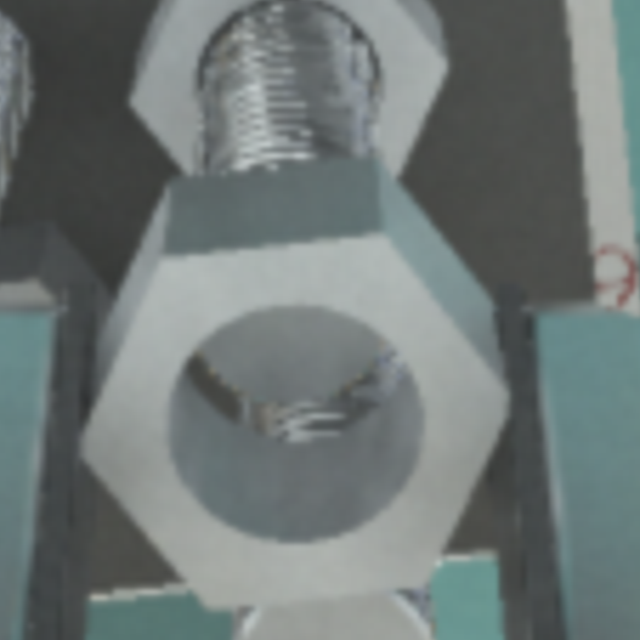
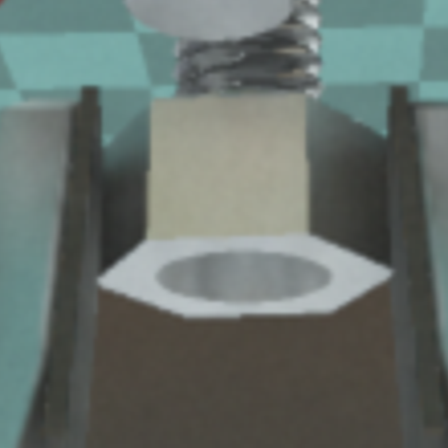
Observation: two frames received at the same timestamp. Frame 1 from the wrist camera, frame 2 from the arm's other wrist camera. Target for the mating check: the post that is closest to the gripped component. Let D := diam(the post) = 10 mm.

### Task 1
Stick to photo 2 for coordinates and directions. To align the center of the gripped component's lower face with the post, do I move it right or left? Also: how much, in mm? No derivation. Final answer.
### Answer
right, 0.3 mm

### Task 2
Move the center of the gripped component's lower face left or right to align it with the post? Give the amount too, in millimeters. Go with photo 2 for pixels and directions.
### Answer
right, 0.3 mm

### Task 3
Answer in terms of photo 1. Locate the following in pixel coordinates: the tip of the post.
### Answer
x=288, y=311

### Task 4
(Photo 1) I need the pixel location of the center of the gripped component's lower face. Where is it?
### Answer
x=295, y=328

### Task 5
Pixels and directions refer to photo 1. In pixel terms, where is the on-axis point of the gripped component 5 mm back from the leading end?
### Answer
x=295, y=383

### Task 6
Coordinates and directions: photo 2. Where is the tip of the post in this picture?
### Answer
x=248, y=125

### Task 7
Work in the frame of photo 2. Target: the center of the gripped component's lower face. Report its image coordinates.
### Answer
x=243, y=139

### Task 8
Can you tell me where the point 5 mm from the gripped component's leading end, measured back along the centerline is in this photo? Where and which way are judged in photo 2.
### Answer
x=243, y=219

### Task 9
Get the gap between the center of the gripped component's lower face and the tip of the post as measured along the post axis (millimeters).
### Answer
1.0 mm

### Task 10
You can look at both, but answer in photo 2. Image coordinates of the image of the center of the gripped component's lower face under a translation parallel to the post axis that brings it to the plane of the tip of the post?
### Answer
x=244, y=123

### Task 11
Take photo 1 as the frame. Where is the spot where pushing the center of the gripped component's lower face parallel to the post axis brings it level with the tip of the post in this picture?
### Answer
x=294, y=317

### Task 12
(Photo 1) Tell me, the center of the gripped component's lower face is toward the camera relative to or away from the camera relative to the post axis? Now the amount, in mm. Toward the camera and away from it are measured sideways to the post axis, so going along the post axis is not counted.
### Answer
away, 0.3 mm
